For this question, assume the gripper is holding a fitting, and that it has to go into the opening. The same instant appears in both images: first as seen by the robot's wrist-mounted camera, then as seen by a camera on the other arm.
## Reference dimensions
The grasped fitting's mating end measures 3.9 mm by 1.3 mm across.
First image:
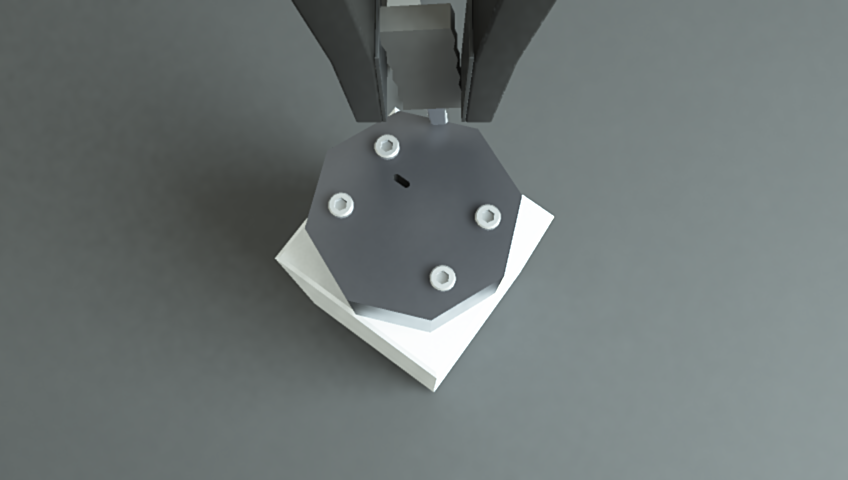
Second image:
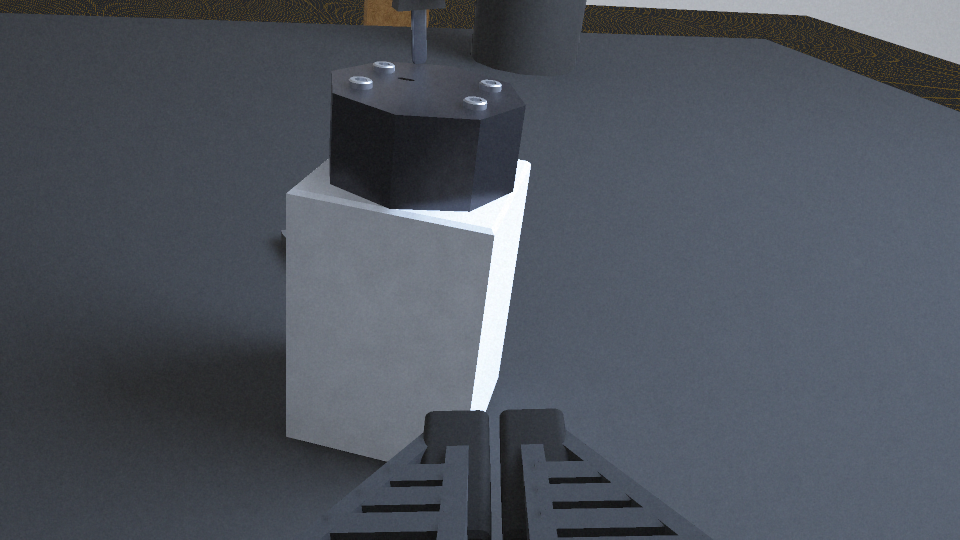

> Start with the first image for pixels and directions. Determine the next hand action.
Tilt the fitting's tail end 5.8° right, pivoting on its tip. Turn it 36.3° clockwise, as seen from its tail end. Shift the fitting 8.1 mm left and 12.8 mm closer to the camera. Then slide it straight in.

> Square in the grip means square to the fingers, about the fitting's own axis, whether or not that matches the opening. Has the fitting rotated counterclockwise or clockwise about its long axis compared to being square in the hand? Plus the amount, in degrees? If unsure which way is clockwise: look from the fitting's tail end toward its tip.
0.1° counterclockwise
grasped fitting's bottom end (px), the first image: (438, 122)
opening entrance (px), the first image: (401, 180)
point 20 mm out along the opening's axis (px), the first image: (398, 147)
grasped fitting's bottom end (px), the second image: (419, 63)
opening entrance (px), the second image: (405, 79)
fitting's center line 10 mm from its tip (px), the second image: (418, 22)
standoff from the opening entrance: 0.3 mm
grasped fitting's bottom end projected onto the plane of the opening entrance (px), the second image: (419, 64)
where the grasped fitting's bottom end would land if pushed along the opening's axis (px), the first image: (438, 123)

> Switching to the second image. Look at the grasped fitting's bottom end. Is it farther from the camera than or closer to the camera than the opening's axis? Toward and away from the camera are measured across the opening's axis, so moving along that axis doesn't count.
farther

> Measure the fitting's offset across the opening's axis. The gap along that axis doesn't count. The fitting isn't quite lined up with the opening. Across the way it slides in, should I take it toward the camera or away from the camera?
toward
